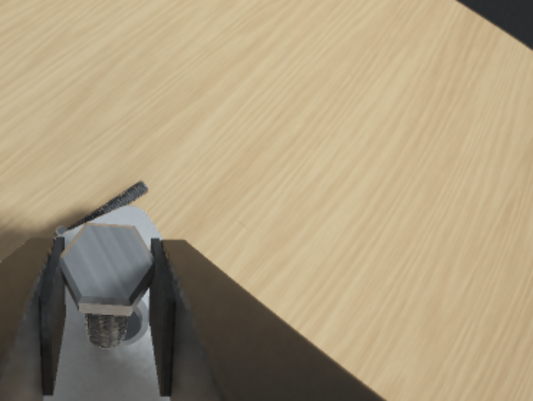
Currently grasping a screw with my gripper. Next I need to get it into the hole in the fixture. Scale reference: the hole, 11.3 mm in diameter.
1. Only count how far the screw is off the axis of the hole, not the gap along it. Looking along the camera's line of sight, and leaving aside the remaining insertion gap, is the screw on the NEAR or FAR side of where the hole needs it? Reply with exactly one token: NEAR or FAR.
NEAR

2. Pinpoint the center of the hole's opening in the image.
[119, 317]

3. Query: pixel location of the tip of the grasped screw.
[105, 330]

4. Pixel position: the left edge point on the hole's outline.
[96, 316]

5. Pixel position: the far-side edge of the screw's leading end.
[107, 311]

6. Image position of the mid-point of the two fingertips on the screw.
[107, 278]

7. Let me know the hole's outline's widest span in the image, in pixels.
46 px

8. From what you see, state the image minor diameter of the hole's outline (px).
43 px

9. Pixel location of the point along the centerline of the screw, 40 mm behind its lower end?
[107, 269]

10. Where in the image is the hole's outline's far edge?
[121, 296]

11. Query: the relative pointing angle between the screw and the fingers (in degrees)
43.1 deg

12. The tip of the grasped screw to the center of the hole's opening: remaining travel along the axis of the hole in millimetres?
0.2 mm

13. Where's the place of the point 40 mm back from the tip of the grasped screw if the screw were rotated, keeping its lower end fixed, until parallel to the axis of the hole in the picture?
[107, 269]

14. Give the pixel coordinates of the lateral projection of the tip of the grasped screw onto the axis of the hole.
[119, 317]

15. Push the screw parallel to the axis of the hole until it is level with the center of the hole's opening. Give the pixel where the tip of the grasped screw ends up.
[105, 330]

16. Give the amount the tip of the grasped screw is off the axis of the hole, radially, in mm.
4.7 mm
